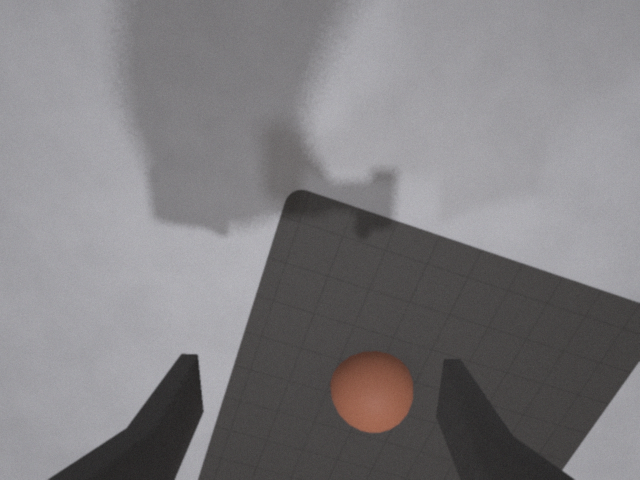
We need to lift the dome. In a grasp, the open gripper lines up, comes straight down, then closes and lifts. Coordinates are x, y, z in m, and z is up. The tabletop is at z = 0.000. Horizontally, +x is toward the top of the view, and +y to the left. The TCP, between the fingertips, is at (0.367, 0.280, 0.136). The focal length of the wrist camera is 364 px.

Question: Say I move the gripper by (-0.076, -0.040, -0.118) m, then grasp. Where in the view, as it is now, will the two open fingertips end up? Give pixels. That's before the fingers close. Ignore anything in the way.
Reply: (324, 360) and (435, 363)

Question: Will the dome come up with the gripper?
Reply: No.

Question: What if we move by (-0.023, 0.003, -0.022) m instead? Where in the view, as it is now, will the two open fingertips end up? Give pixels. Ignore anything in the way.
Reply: (218, 395) and (410, 399)

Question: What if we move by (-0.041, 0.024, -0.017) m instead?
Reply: (164, 439) and (355, 443)

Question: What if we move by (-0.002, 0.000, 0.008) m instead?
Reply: (193, 407) and (446, 412)
